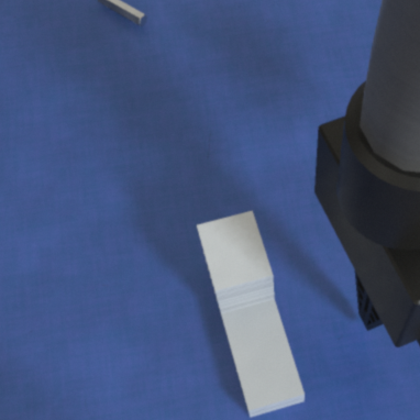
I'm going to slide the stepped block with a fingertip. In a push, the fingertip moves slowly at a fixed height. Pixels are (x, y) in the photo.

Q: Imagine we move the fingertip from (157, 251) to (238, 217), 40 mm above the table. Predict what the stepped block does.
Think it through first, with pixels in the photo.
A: In the photo, it goes mostly right.
The center of mass is at (245, 297). Projected to the push's height, it's at (243, 282).
The push's line passes above the center of mass.
Pushing right, above the center of mass, turns it clockwise.
Answer: It slides, and turns clockwise by about 25° (seen from above).
